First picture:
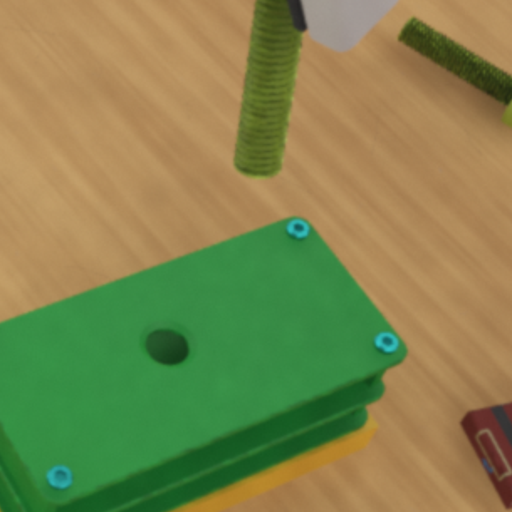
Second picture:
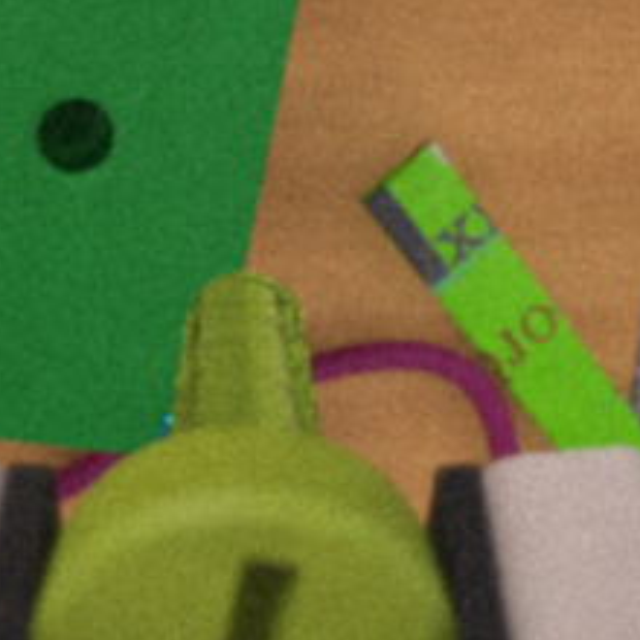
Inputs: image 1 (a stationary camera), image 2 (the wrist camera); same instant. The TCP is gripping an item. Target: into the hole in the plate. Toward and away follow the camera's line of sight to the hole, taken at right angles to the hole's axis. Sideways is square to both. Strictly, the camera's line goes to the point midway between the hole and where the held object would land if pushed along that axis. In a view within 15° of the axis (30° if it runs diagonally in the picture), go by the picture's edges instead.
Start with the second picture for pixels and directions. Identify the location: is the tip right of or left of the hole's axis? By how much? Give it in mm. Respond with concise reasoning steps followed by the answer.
Tip at [244, 323], hole at [76, 138]
Gap along the axis ≈ 70.7 mm
Pushed straight in, it lands at [122, 136]
Its miss has a component of 41.5 px right
Scale that way ≈ 7.09 px/mm
Offset = 41.5 / 7.09 = 5.9 mm
Answer: Right, 5.9 mm
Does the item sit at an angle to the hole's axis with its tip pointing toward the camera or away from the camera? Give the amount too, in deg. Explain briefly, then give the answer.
Tip at [244, 323]
30 mm back along its center line: [244, 470]
If it were straight, that would be at [360, 492]
The difference has a component of 68.6 px toward the camera
At about 12.9 px/mm, that's 68.6 / 12.9 = 5.3 mm
Its tail end leans asin(5.3 / 30) = 10° that way, so its tip points away from the camera
Answer: Away, 10 deg
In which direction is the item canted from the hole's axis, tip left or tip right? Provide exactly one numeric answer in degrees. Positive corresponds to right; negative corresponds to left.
10
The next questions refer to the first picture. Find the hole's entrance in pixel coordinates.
[168, 344]
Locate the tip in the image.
[257, 166]
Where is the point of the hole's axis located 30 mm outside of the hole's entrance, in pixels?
[193, 269]
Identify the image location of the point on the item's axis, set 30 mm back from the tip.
[277, 31]
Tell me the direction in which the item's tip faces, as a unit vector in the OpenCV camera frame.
[0.01, 0.73, 0.68]
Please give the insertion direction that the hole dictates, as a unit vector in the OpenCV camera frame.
[-0.09, 0.55, 0.83]
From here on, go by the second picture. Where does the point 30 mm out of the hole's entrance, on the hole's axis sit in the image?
[104, 197]
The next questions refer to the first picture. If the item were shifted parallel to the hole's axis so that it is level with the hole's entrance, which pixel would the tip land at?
[186, 362]
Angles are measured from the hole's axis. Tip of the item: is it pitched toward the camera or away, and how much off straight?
Toward, 11°
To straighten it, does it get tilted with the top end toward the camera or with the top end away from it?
Top toward
